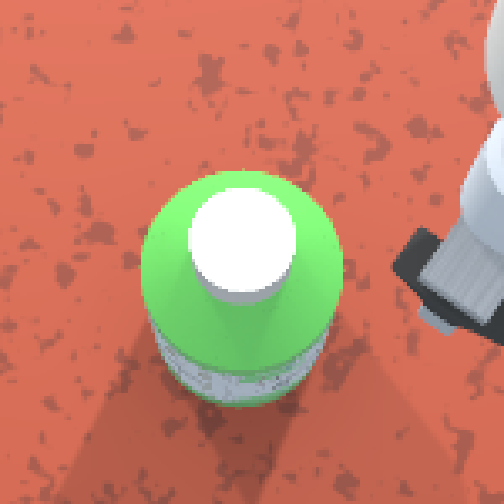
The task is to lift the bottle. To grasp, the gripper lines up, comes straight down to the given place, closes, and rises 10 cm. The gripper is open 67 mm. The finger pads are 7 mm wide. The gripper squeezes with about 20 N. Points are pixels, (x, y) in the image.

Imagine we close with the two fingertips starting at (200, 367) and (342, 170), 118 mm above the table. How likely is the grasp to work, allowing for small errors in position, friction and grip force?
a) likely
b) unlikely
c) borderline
c
